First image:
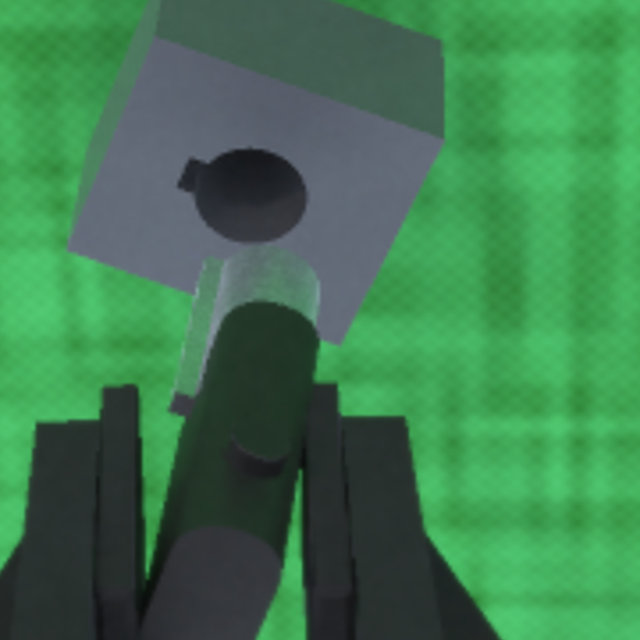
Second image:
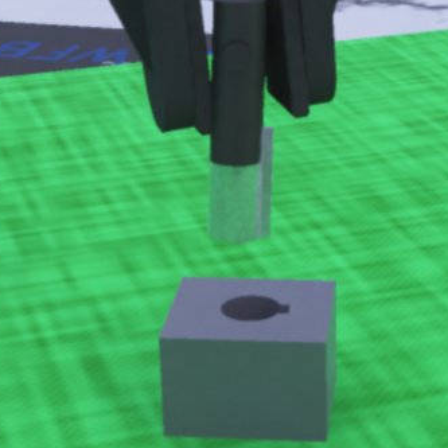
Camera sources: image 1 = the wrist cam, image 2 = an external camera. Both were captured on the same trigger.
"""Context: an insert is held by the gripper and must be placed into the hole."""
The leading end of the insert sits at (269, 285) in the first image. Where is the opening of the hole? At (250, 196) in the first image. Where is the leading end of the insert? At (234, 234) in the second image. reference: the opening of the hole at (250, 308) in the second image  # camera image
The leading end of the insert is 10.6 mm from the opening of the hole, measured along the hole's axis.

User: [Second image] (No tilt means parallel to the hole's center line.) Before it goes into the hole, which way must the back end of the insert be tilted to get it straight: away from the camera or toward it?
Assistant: The back end must be tilted 4° toward the camera.
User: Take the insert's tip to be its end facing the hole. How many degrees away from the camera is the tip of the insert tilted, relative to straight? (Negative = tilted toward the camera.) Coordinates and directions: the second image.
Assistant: -4°
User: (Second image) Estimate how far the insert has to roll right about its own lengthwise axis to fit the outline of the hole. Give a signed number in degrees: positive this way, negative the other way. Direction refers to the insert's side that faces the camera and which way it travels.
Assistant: -4
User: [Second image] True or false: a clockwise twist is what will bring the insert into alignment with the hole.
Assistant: True
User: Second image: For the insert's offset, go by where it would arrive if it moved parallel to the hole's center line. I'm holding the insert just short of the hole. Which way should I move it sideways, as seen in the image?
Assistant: Right.
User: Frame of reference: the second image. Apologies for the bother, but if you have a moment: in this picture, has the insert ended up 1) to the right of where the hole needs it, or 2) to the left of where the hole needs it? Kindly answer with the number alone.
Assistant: 2
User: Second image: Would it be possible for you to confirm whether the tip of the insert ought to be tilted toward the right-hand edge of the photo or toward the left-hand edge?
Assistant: It ought to be tilted toward the right-hand edge.
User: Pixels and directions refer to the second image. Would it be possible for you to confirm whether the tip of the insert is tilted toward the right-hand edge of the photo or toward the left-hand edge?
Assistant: It is tilted toward the left-hand edge.
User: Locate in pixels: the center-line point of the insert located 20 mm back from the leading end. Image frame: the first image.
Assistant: (229, 485)
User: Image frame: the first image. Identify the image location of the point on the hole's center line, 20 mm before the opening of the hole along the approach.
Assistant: (233, 363)
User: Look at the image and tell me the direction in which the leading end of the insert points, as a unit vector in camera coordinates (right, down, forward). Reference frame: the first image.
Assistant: [0.19, -0.57, 0.80]
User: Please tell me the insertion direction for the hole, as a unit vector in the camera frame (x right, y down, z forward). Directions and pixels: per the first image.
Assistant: [0.13, -0.53, 0.84]
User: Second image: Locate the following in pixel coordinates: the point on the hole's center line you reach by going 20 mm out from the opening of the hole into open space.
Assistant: (246, 165)
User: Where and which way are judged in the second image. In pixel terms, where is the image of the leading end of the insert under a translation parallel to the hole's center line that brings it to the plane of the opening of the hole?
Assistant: (236, 309)
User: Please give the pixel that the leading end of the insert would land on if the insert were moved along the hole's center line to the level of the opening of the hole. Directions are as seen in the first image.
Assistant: (276, 200)
